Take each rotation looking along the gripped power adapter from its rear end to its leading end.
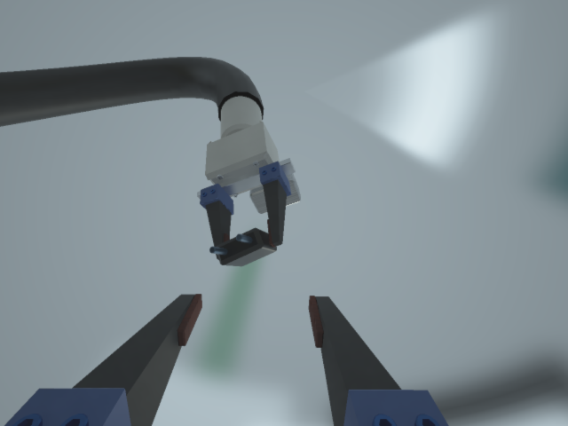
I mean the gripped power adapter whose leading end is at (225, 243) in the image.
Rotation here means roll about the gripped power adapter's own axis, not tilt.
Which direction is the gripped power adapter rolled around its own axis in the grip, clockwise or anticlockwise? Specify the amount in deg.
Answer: Clockwise, 7.4°
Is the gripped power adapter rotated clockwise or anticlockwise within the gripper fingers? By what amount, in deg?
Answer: Clockwise, 7.4°
